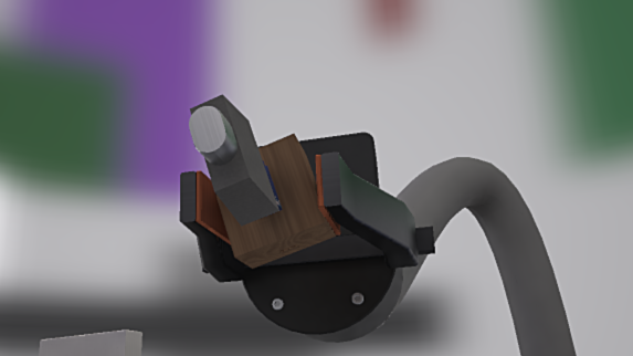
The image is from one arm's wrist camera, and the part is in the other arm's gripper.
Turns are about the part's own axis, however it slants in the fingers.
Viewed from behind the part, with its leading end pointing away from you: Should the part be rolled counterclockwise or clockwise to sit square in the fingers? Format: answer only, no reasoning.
counterclockwise

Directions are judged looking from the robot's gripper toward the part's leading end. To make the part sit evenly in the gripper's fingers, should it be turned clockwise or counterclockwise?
counterclockwise

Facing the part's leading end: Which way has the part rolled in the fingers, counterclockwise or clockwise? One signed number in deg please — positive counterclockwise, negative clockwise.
16
